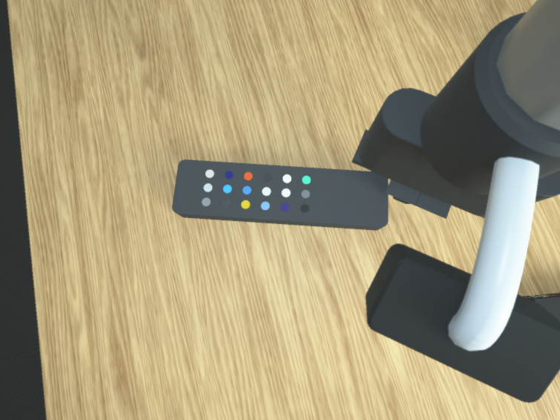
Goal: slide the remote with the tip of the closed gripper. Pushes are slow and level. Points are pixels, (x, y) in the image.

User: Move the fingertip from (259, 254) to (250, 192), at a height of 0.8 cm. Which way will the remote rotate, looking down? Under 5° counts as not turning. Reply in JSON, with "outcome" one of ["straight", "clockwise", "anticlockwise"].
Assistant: {"outcome": "clockwise"}
